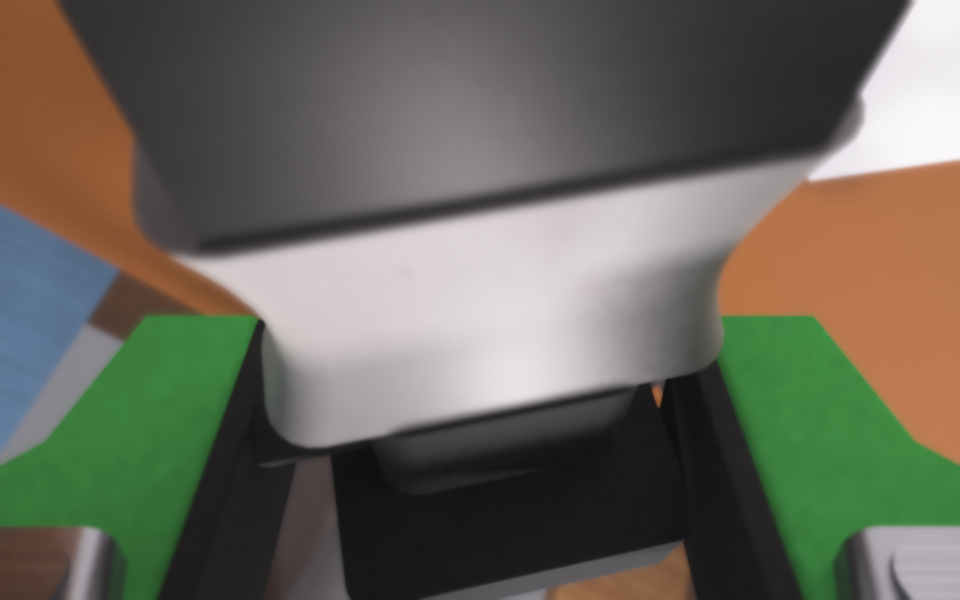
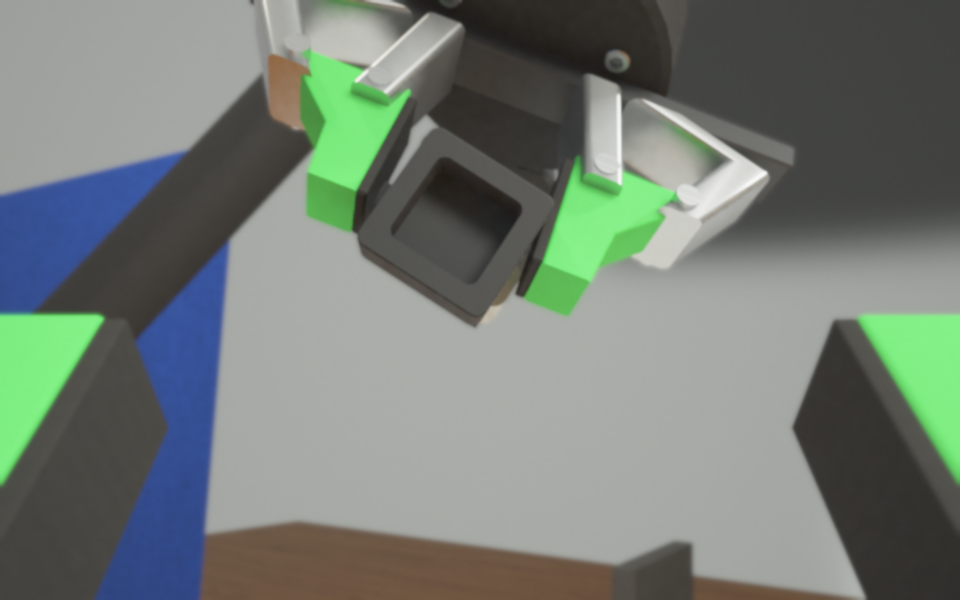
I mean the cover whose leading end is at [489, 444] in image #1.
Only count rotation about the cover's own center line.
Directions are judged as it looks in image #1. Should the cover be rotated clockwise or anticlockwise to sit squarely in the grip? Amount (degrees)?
12° clockwise
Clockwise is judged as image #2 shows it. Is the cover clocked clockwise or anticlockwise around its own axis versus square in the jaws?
Clockwise
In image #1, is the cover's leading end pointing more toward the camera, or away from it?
Away
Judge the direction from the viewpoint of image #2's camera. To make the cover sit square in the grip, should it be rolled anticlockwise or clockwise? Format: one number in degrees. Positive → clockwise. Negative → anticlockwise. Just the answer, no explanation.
-12
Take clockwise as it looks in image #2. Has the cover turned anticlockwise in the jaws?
No
